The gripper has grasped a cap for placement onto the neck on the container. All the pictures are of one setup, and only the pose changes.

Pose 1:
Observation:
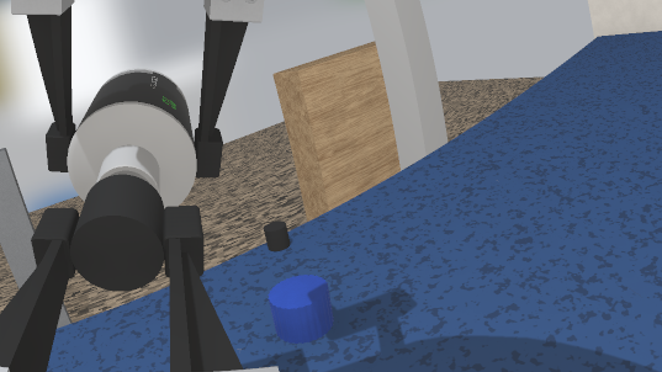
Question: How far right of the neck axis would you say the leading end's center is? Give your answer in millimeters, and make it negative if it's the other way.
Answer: 0.0
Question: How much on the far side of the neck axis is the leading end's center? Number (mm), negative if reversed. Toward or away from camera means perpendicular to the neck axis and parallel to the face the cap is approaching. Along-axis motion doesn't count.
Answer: 0.0

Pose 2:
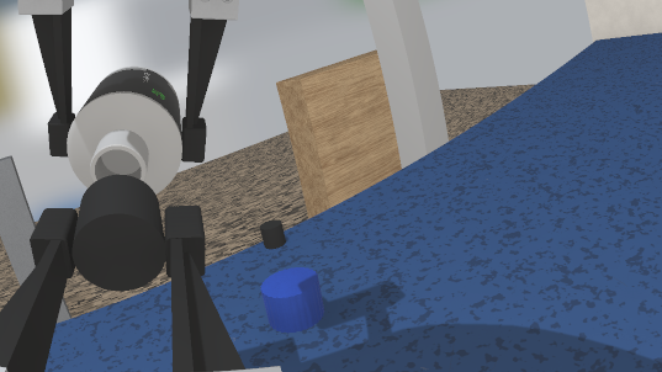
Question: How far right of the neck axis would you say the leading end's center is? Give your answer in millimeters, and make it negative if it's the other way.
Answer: 3.6
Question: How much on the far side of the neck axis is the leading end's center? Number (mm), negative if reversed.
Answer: -1.1

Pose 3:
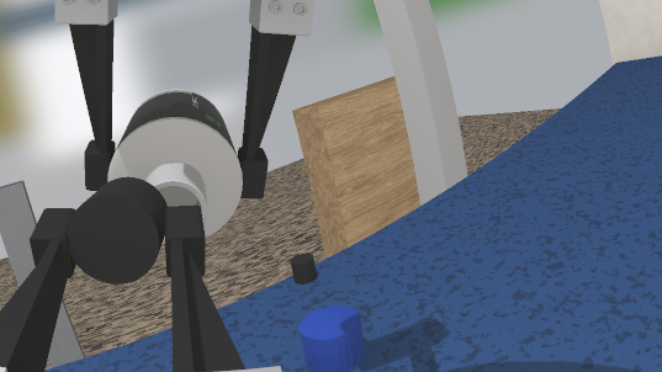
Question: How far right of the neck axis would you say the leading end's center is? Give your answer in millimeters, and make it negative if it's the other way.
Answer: -12.5
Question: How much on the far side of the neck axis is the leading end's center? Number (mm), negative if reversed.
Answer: 2.4

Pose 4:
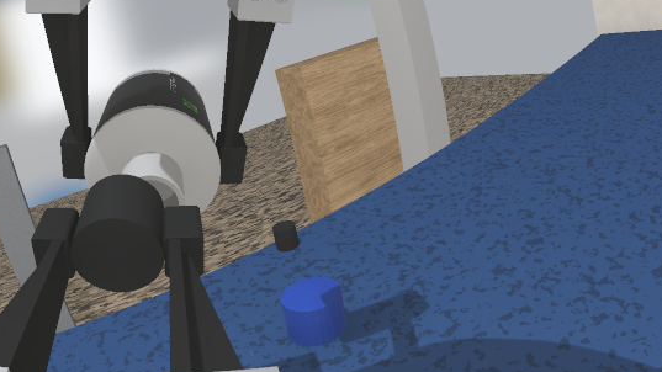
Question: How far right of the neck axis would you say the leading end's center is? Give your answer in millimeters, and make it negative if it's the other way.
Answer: -7.5
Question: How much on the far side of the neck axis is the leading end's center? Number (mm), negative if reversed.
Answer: 1.2
